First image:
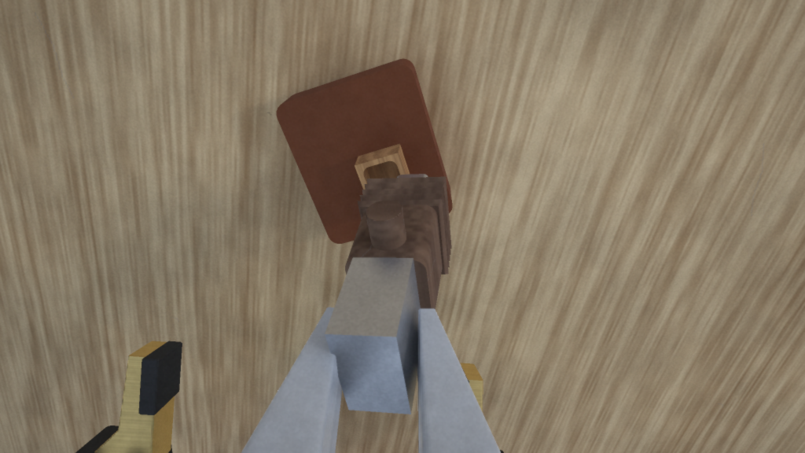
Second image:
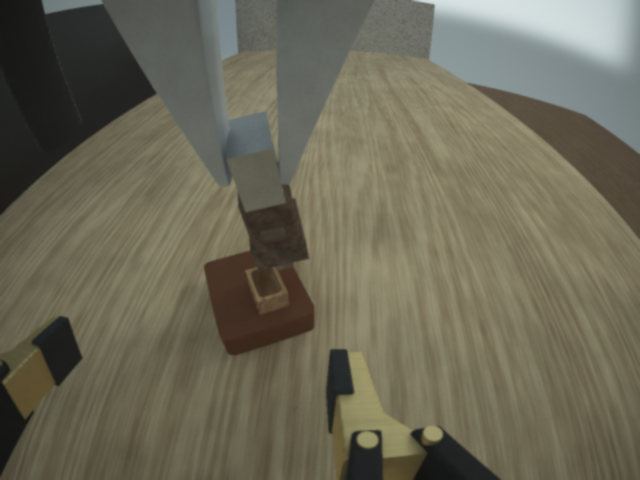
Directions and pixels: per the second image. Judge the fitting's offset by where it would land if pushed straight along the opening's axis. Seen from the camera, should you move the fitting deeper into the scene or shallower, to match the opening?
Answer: Shallower

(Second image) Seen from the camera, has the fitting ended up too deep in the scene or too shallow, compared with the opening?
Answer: Too deep

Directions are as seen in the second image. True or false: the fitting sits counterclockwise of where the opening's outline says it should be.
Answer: False.

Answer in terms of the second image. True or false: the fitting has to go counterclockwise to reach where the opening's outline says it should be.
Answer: True.

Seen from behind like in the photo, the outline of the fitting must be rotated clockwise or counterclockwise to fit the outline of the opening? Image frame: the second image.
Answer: counterclockwise

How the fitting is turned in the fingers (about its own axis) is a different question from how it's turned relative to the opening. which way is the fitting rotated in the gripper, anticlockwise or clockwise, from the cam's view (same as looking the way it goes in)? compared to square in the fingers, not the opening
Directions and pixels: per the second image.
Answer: anticlockwise

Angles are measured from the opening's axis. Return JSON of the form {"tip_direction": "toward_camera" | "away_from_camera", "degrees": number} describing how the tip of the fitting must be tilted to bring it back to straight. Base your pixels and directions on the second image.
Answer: {"tip_direction": "toward_camera", "degrees": 10}

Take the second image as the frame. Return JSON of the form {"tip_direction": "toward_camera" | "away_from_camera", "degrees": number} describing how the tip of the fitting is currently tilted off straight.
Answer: {"tip_direction": "away_from_camera", "degrees": 10}

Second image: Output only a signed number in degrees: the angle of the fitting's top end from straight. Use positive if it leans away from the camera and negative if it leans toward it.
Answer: -10

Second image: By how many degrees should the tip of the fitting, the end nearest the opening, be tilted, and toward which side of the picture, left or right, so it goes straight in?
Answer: 8° to the left

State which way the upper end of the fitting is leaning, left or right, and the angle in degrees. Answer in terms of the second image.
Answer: Left, 8 degrees

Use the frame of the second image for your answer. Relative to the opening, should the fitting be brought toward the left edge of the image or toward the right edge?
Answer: It should be brought toward the left edge.
